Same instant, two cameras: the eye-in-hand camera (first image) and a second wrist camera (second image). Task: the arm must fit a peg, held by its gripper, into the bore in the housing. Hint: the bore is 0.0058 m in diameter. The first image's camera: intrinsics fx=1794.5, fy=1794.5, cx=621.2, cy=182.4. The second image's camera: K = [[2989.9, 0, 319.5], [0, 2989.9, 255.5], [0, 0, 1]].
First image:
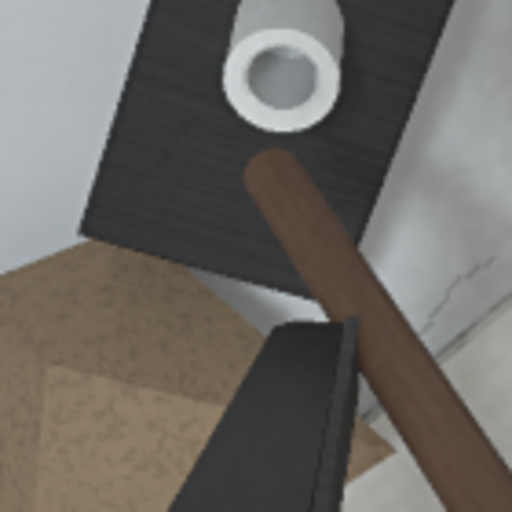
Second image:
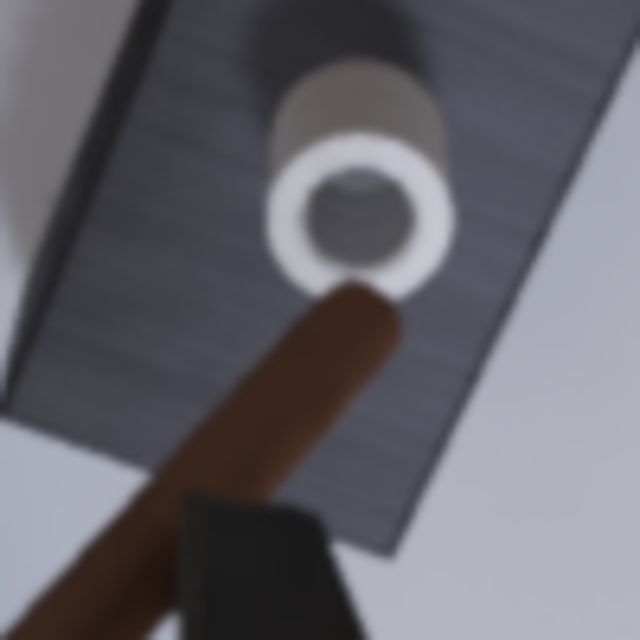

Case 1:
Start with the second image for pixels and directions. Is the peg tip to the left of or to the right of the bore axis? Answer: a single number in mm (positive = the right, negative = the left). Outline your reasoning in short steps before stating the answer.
Tip at [358, 322], bore at [359, 220]
Gap along the axis ≈ 14.8 mm
Pushed straight in, it lands at [357, 202]
Its miss has a component of 1.8 px to the left
Scale that way ≈ 19.38 px/mm
Offset = 1.8 / 19.38 = 0.1 mm
Final answer: -0.1
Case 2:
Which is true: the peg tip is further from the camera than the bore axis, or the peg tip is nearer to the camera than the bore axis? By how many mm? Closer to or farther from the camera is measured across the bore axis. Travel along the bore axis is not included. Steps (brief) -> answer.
The second image: tip at [358, 322], bore at [359, 220]
The first image: tip at [272, 174], bore at [281, 80]
Let g be the gap along the axis, d the offset away from the second image's camera, and s the offset to the right in the second image
s ≈ -0.1 mm
In the second image it looks 4.8 mm out along the axis: 0.39 g + 0.92 d = 4.8
In the first image it looks 7.2 mm out along the axis: 0.42 g - 0.88 d + 0.2 s = 7.2
Solving: g = 14.9 mm, d = -1.1 mm
Final answer: Nearer, 1.1 mm
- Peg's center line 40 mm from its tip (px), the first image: [464, 469]
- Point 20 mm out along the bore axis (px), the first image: [264, 194]
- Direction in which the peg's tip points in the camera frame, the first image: [-0.44, -0.44, 0.78]
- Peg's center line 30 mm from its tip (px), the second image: [93, 619]
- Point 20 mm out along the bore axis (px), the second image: [361, 390]
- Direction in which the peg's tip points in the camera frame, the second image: [0.35, -0.36, 0.87]
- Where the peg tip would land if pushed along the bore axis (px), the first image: [284, 91]
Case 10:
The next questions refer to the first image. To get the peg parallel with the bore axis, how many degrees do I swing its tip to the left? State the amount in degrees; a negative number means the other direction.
-20
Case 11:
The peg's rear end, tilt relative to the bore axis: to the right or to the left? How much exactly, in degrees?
Right, 20°
